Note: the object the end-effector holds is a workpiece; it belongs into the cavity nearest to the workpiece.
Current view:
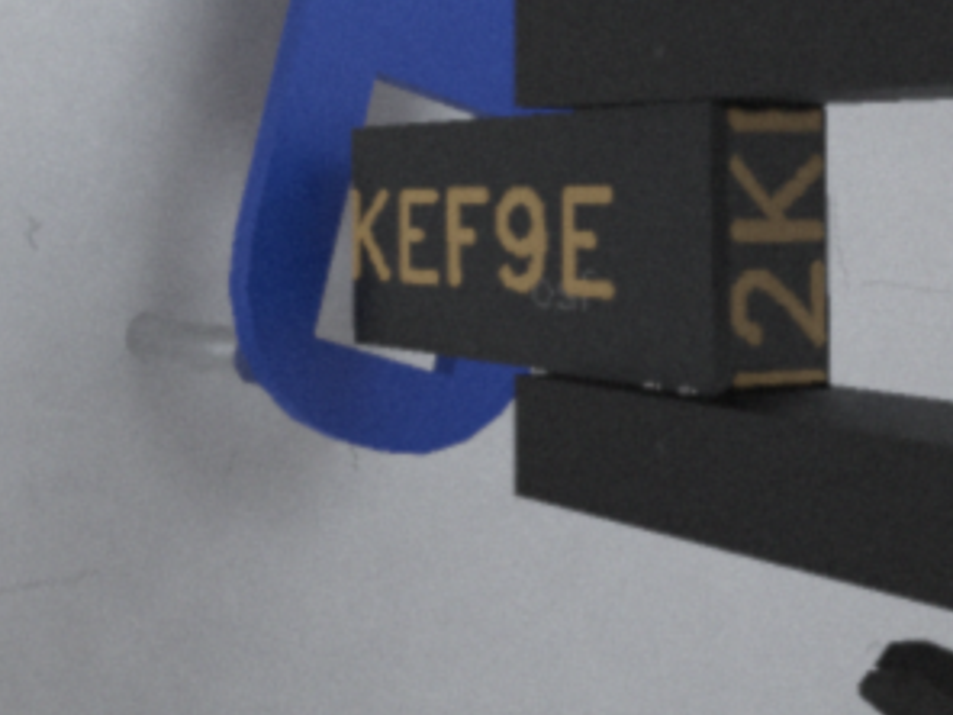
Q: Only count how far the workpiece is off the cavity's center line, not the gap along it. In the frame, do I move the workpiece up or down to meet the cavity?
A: up
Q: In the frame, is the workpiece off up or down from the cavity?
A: down
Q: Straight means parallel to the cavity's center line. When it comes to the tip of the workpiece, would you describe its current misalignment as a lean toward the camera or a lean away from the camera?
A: Away
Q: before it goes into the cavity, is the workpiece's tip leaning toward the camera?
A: no
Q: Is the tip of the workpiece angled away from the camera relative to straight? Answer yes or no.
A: yes
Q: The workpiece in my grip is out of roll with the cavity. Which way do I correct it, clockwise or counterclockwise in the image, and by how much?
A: Clockwise, by 15.8°.
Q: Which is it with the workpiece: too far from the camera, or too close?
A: Too close to the camera, 7.2 mm.
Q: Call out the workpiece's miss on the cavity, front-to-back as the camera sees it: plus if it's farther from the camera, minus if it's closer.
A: -7.2 mm
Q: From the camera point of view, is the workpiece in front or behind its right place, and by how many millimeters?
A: In front, 7.2 mm
